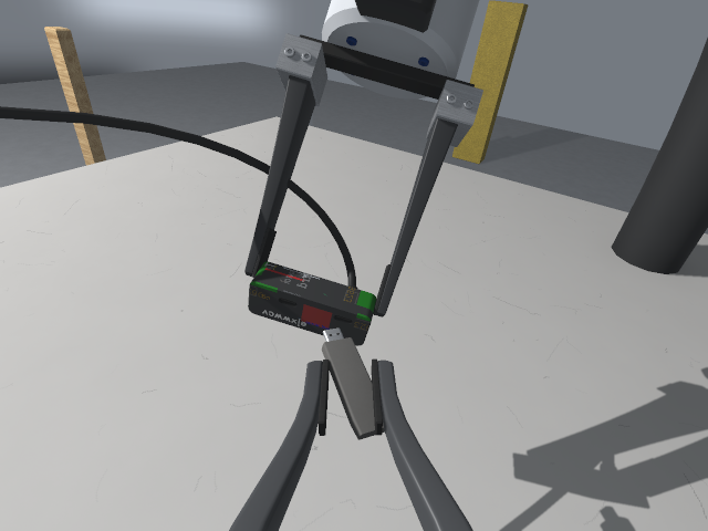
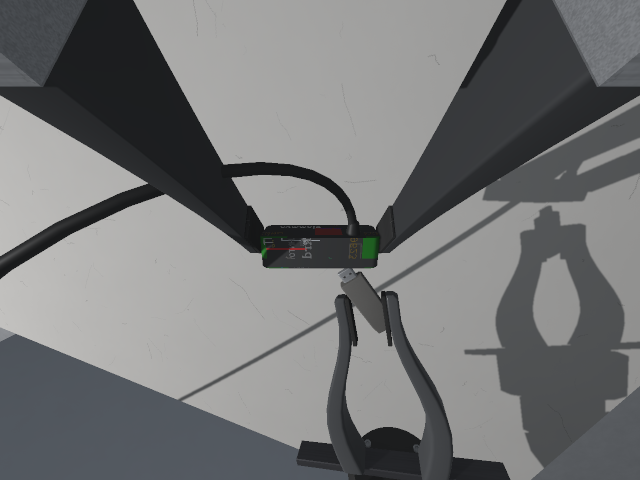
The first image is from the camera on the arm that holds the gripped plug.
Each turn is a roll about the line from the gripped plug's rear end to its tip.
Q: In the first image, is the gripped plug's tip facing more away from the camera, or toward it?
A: away
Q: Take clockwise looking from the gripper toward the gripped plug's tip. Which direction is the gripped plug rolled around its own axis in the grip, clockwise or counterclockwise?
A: clockwise
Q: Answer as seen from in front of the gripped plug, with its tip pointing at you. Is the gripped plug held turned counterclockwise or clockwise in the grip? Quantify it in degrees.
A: counterclockwise, 14 degrees
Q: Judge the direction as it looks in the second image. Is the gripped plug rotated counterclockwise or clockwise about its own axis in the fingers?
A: counterclockwise
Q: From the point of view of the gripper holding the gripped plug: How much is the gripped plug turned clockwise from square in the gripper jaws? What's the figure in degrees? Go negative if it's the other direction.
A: 14
